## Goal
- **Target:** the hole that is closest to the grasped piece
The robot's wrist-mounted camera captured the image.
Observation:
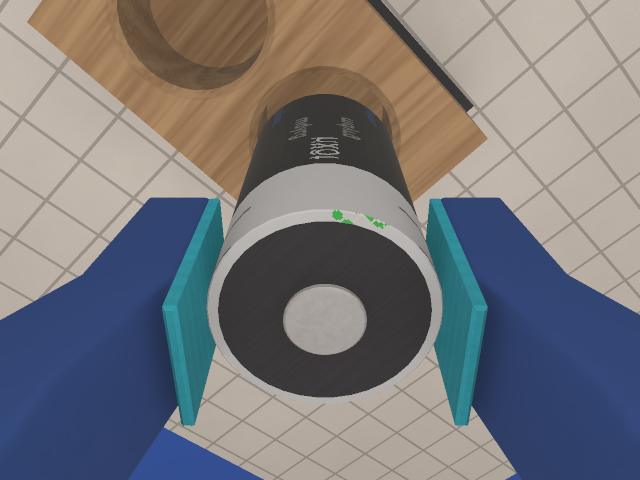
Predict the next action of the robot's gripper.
It's lined up and straight, so guide it straight in.
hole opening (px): (324, 144)
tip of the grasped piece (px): (324, 163)
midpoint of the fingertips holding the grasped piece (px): (324, 248)
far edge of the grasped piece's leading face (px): (324, 226)
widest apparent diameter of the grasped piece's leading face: 140 px
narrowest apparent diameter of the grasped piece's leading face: 132 px
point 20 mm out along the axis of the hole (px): (324, 172)
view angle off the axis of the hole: 18.6°
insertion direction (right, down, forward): [0.00, -0.48, 0.88]
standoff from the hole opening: 15.1 mm
